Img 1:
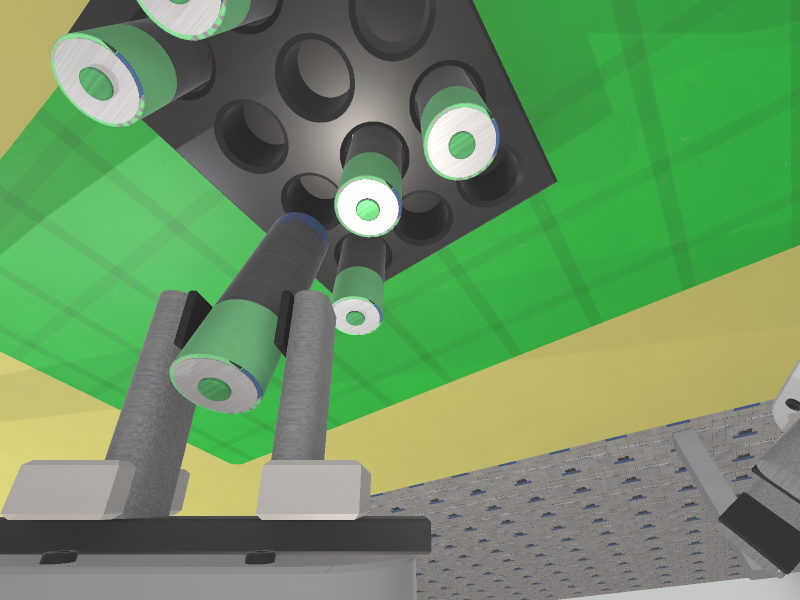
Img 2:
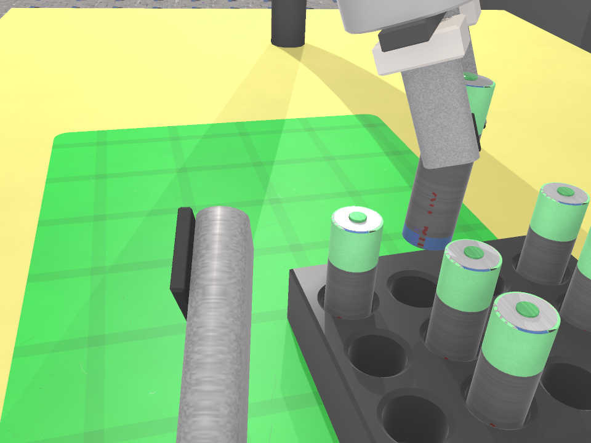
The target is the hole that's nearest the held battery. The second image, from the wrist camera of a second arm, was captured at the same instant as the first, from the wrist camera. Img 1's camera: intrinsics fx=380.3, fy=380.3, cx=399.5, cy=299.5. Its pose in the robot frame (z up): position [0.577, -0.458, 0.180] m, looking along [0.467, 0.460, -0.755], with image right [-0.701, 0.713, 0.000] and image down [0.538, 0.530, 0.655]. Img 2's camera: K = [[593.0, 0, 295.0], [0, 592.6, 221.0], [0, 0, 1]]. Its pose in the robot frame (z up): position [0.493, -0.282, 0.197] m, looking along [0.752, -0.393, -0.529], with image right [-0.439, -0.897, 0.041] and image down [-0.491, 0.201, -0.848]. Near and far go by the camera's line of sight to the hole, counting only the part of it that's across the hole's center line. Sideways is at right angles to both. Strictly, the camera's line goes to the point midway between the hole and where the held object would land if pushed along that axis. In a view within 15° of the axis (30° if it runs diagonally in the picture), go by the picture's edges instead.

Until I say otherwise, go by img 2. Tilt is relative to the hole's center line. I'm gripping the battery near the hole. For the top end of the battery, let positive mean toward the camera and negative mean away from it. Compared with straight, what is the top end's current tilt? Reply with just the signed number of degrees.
-4.0
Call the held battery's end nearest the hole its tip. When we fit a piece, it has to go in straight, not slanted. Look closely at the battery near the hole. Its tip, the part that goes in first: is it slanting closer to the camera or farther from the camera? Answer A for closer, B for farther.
A
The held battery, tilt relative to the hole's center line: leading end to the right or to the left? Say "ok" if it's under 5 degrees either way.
ok
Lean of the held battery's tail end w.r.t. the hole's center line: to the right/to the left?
Right
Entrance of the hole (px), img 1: (313, 204)
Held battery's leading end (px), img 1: (301, 237)
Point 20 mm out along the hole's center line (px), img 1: (304, 228)
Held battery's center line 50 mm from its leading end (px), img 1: (249, 328)
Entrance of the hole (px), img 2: (416, 288)
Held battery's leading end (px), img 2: (426, 238)
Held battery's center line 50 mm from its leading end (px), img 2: (454, 128)
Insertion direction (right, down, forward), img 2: [-0.04, 0.85, 0.53]
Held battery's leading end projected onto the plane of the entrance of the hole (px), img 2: (416, 288)
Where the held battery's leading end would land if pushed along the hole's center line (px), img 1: (313, 204)
